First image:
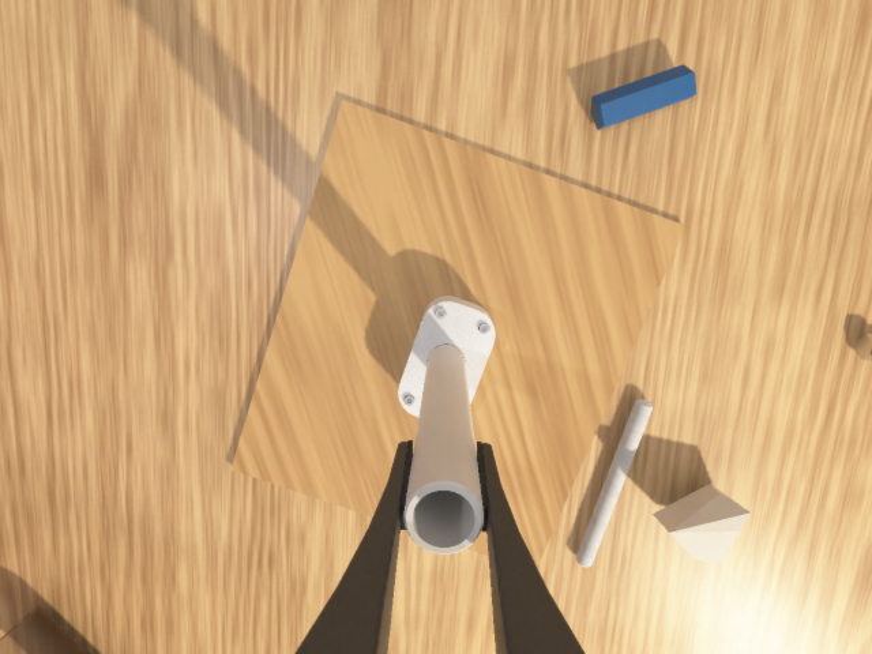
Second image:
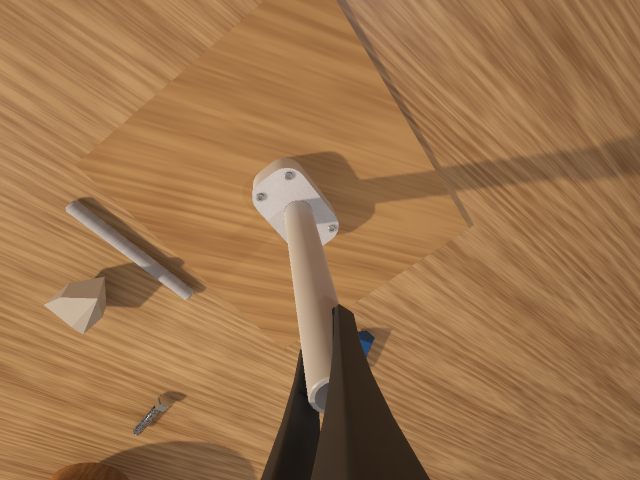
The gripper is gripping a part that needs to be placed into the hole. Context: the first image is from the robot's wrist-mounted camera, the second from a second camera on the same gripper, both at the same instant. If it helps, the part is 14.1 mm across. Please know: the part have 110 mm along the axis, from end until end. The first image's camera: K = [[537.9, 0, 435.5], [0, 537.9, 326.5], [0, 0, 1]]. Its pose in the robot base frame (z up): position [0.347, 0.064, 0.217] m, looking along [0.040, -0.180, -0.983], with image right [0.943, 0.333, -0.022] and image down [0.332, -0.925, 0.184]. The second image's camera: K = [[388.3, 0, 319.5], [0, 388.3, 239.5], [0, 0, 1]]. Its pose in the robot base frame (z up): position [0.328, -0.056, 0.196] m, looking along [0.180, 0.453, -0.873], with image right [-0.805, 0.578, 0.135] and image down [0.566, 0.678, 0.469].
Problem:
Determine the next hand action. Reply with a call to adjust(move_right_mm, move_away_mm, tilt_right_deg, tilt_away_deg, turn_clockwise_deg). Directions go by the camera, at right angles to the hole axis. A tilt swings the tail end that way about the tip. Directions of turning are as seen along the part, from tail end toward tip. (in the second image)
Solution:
adjust(0.0, 0.0, 0, 0, 0)
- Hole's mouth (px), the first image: x=446, y=362
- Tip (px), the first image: x=446, y=362
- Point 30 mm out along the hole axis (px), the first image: x=445, y=385
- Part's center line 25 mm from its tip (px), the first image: x=445, y=381
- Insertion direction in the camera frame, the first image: [0.02, -0.18, 0.98]
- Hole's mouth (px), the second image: x=298, y=213
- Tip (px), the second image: x=298, y=213
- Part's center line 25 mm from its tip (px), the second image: x=303, y=237
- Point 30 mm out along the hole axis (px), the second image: x=304, y=242
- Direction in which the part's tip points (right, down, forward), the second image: [-0.13, -0.47, 0.87]
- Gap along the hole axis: 0.2 mm
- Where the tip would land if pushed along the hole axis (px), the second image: x=298, y=213
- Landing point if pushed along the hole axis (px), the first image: x=446, y=362
